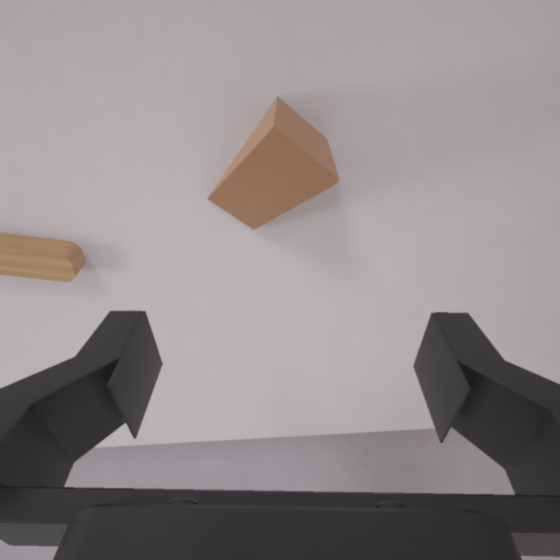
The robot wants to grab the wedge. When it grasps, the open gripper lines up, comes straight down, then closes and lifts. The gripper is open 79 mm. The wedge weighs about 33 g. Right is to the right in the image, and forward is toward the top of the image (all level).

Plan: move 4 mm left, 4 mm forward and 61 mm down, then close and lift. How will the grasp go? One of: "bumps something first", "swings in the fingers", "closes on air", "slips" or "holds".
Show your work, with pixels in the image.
Open fingertips: (187, 226) and (371, 226)
Their height above the table: 22 mm
Way in: clear.
The fingers overlap it by 6 mm from their tips.
They meet a corner or a slope.
That's too steep for friction to hold.
Answer: slips
